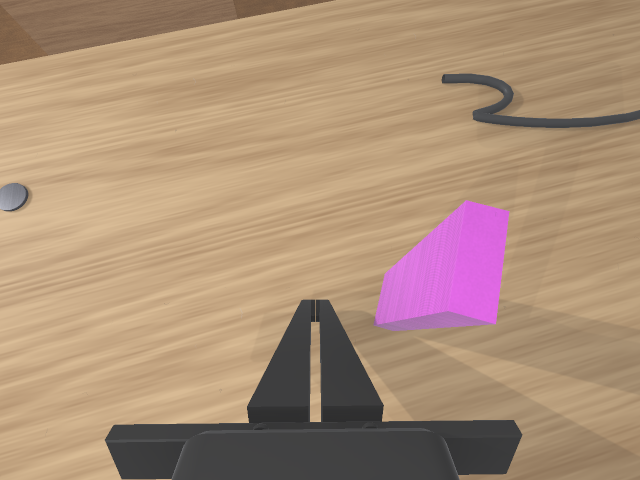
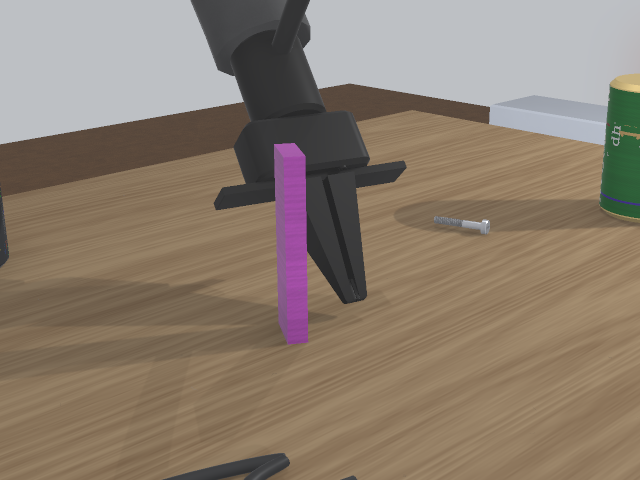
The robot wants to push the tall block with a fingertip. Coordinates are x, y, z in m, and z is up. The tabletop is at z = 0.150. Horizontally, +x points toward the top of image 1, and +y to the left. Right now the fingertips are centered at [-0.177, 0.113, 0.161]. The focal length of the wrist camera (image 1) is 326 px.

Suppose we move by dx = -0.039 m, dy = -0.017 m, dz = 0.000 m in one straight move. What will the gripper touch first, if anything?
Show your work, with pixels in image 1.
Path of the gripper's tip: [315, 302] to [347, 376]
Height above the table: 0.011 m to 0.011 m
Nothing is in the way.
Answer: Nothing
